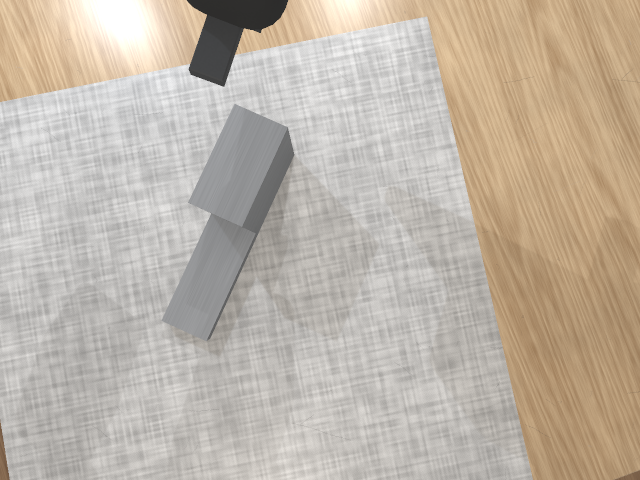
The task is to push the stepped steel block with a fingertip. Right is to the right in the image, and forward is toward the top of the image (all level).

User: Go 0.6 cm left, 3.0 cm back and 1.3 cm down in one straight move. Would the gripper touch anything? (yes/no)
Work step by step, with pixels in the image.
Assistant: Path of the gripper's tip: (259, 24) to (251, 86)
Height above the table: 8.4 cm to 7.1 cm
Nothing is in the way.
Answer: no
